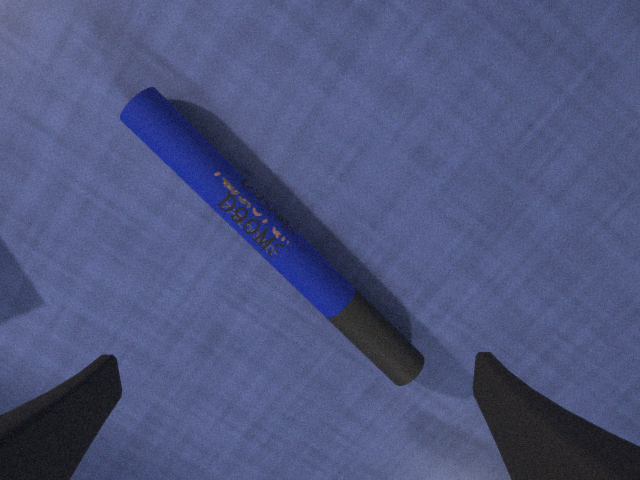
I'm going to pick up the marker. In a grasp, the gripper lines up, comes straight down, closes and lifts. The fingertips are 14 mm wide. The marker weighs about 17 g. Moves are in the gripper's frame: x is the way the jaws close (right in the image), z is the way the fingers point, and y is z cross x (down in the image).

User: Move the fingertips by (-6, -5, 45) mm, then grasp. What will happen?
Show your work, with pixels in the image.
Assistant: Open fingertips: (158, 294) and (419, 292)
Their height above the table: 6 mm
Way in: clear.
The fingers overlap it by 10 mm from their tips.
Width at the pads: 29 mm
Once gripped, the pads press on it head-on.
Weight: about 17 g
Center of mass: (285, 248), 27 mm horizontally from the middle of where it's gripped
The pads can hold that.
Answer: It's held firmly, and lifts cleanly.

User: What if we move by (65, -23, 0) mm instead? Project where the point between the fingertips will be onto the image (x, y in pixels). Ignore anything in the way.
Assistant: (537, 297)

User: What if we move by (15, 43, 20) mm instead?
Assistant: (345, 444)
